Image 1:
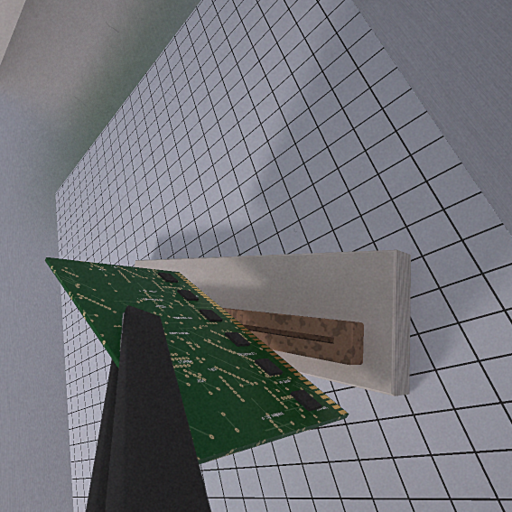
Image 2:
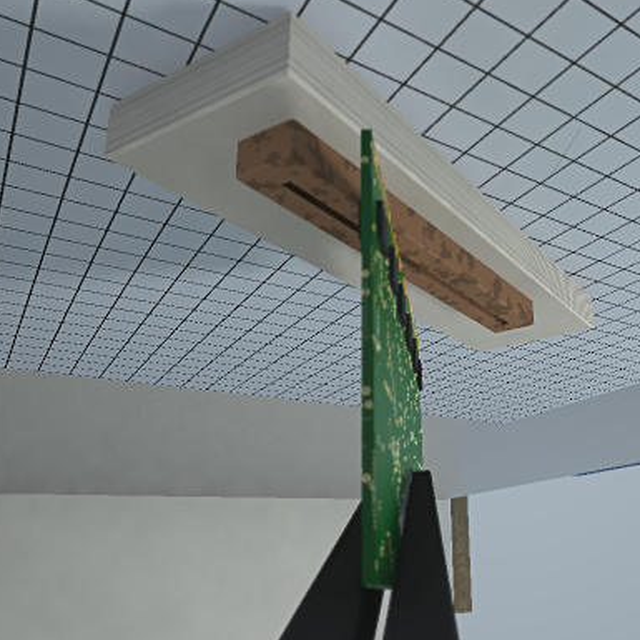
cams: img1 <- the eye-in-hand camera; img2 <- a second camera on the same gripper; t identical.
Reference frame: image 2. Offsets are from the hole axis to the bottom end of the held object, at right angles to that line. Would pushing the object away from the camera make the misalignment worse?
No

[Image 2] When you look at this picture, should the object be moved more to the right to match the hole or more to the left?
right

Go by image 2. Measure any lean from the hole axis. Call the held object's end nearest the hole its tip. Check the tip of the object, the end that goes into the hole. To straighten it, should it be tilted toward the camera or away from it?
Toward the camera

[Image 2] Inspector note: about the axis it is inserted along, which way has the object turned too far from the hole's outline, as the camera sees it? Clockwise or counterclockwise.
clockwise

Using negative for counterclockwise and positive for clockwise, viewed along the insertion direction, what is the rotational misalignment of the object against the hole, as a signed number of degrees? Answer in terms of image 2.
+29°

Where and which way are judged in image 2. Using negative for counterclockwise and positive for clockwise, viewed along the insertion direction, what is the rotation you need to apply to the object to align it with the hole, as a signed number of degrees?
-29°
